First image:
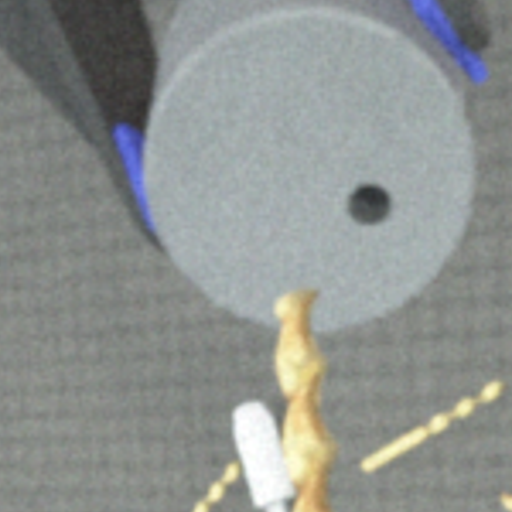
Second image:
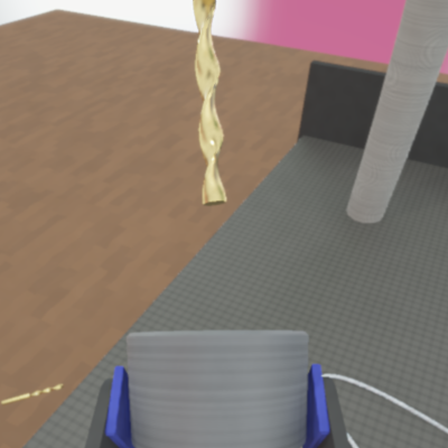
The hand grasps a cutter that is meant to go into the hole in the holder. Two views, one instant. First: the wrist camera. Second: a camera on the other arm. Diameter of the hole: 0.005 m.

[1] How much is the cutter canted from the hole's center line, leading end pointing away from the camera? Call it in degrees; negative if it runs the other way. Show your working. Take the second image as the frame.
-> Leading end at (214, 203)
30 mm back along its center line: (206, 34)
If it were straight, that would be at (212, 28)
The difference has a component of 5.5 px away from the camera
At about 4.75 px/mm, that's 5.5 / 4.75 = 1.2 mm
Its back end leans asin(1.2 / 30) = 2° that way, so its leading end points towards the camera
So: -2
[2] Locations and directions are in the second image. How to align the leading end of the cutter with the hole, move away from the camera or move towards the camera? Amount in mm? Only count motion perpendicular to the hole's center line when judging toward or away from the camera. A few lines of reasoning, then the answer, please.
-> The second image: leading end at (214, 203), hole at (199, 333)
The first image: leading end at (297, 301), hole at (369, 207)
Let g be the gap along the axis, d the offset away from the second image's camera, and s the offset to the right in the second image
s ≈ 3.6 mm
In the second image it looks 25.1 mm out along the axis: 1.0 g - 0.02 d = 25.1
In the first image it looks 7.6 mm out along the axis: 0.48 g + 0.73 d + 0.49 s = 7.6
Solving: g = 24.9 mm, d = -8.4 mm
So: Away, 8.4 mm
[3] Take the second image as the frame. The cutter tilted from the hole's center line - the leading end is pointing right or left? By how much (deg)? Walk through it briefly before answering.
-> Leading end at (214, 203)
30 mm back along its center line: (206, 34)
If it were straight, that would be at (212, 28)
The difference has a component of 6.0 px left
At about 5.42 px/mm, that's 6.0 / 5.42 = 1.1 mm
Its back end leans asin(1.1 / 30) = 2° that way, so its leading end points right
So: Right, 2 degrees
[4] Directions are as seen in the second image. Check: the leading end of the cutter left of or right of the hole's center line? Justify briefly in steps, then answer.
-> Leading end at (214, 203), hole at (199, 333)
Gap along the axis ≈ 25.0 mm
Pushed straight in, it lands at (216, 332)
Its miss has a component of 16.7 px right
Scale that way ≈ 4.6 px/mm
Offset = 16.7 / 4.6 = 3.6 mm
So: Right
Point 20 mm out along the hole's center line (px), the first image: (378, 308)
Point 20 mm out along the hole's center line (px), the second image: (197, 242)
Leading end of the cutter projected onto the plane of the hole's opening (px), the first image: (296, 172)
